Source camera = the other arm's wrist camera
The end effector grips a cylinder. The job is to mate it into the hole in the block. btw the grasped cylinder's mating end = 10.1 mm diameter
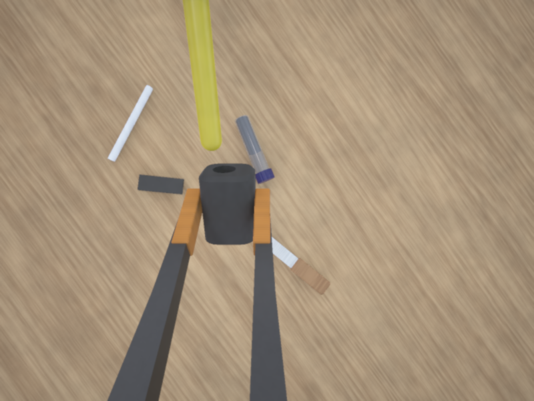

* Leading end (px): (212, 150)
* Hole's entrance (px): (224, 169)
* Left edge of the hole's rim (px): (212, 169)
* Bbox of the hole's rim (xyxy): [212, 165, 235, 172]
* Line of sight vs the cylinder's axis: 76 deg
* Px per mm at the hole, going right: 1.9
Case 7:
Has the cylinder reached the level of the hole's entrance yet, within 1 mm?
No
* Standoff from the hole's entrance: 11.3 mm
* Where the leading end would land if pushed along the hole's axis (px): (214, 172)
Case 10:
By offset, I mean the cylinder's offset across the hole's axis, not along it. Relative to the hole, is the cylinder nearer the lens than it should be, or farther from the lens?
Nearer
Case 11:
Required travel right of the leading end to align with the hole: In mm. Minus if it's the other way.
+5.2
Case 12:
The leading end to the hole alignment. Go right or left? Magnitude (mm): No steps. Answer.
Right, 5.2 mm
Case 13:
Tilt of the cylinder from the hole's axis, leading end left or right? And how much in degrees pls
Right, 1 deg
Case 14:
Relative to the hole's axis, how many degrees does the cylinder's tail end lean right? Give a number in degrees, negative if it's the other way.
-1
